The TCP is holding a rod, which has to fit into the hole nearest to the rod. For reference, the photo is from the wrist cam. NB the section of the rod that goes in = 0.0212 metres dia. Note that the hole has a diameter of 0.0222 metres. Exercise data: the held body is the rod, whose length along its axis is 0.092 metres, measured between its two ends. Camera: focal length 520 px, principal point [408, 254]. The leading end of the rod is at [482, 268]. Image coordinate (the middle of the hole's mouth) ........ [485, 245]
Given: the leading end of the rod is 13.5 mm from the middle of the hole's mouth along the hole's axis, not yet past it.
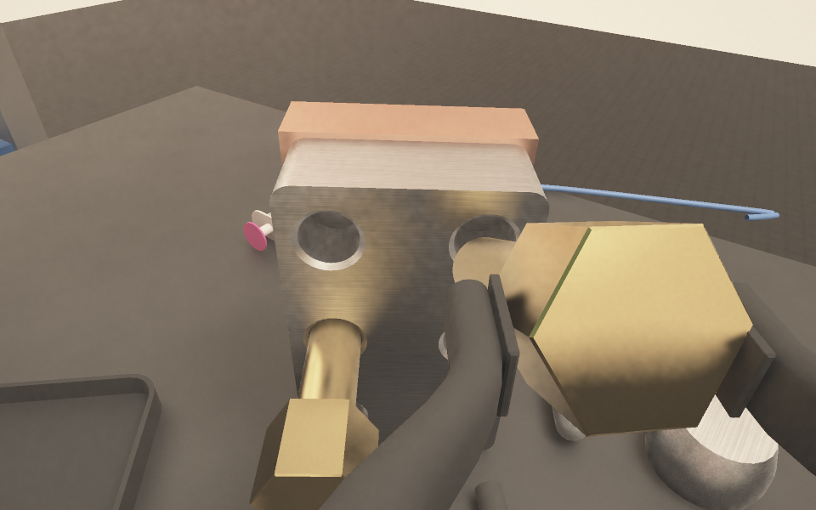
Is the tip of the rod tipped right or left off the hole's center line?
Left
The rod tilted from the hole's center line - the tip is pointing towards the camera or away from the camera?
Away
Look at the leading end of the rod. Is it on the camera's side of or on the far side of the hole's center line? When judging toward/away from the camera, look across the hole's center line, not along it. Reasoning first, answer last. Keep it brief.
Tip at [482, 268], hole at [485, 245]
Gap along the axis ≈ 13.5 mm
Pushed straight in, it lands at [477, 244]
Its miss has a component of 2.2 px towards the camera
Scale that way ≈ 2.25 px/mm
Offset = 2.2 / 2.25 = 1.0 mm
So: Camera's side
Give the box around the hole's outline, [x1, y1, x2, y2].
[454, 219, 516, 269]
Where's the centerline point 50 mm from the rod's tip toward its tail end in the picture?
[541, 291]
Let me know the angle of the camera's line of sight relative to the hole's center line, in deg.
37°
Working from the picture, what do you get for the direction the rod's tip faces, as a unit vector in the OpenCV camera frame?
[-0.14, -0.08, 0.99]
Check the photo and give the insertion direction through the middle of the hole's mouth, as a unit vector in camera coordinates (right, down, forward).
[-0.01, -0.61, 0.79]
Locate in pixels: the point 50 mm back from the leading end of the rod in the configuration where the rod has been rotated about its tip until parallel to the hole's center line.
[505, 390]
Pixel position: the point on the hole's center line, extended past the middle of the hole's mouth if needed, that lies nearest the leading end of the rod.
[490, 269]
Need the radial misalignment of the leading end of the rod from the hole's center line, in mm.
2.9 mm
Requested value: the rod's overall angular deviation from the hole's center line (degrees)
33°
